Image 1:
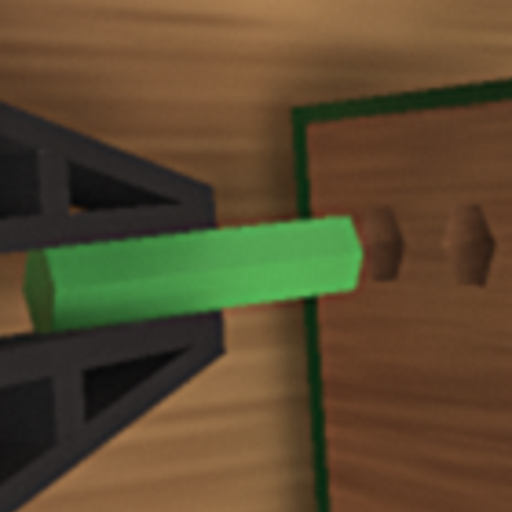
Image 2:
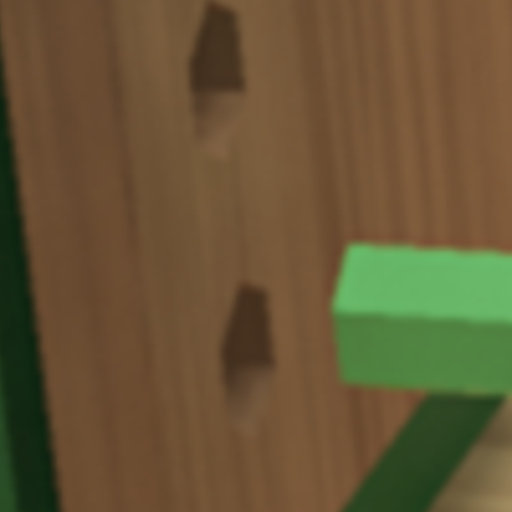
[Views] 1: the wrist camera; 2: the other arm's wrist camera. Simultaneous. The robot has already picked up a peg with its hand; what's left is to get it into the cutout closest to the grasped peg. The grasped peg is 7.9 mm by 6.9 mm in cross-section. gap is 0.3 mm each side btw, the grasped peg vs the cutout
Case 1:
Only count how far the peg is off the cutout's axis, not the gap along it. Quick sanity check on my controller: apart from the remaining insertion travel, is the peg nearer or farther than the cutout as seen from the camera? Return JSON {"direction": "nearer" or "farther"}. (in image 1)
{"direction": "nearer"}
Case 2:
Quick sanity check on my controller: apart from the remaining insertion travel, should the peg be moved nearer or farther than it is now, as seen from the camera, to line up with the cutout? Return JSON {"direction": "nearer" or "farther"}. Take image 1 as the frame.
{"direction": "farther"}
